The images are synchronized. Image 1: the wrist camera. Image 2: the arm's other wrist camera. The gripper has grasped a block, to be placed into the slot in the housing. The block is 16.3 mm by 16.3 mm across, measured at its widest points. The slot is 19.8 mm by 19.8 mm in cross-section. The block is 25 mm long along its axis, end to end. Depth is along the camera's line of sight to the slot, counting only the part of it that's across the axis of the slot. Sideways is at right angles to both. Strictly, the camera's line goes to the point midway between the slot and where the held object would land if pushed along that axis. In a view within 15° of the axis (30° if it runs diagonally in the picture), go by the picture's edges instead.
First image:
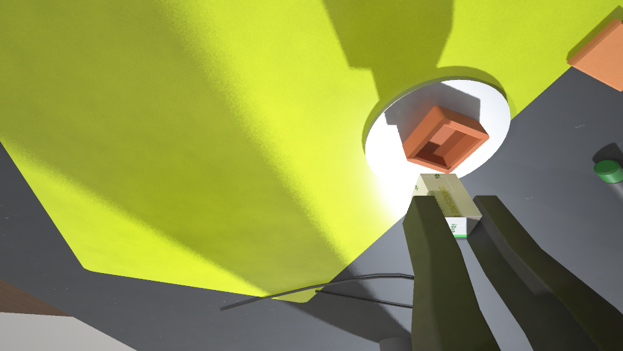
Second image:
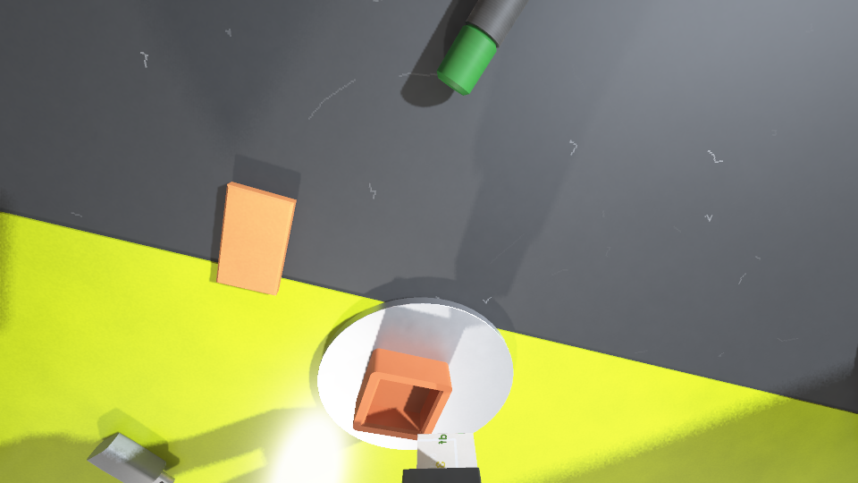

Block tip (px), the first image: [431, 185]
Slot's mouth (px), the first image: [446, 148]
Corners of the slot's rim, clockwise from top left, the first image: [444, 126], [479, 139], [448, 168], [415, 157]
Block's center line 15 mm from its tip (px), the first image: [443, 209]
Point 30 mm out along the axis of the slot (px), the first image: [472, 199]
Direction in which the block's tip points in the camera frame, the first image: [-0.01, -0.67, 0.74]
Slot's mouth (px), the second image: [401, 408]
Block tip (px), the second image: [445, 451]
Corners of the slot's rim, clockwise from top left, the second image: [380, 381], [440, 392], [420, 433], [364, 424]
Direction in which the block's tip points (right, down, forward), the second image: [0.00, -0.39, 0.92]
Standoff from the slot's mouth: 11.7 mm
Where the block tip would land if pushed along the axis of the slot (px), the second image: [441, 417]
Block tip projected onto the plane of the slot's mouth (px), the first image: [424, 168]
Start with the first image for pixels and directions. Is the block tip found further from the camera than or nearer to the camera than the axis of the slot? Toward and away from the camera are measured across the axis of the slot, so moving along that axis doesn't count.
Further
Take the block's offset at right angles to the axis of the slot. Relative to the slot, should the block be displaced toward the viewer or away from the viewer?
Toward the viewer
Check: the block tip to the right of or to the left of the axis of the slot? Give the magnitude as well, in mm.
12.2 mm left
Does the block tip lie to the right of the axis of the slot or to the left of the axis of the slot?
Left
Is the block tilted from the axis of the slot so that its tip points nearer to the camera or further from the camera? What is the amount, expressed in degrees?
2 degrees further
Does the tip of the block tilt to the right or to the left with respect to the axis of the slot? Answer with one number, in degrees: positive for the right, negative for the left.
-4
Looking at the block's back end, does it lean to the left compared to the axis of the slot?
No
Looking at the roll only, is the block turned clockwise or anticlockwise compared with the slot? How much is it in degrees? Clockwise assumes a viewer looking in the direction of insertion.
21 degrees anticlockwise
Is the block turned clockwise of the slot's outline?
No.
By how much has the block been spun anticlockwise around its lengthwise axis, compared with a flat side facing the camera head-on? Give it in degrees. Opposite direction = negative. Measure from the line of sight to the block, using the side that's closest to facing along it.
-34
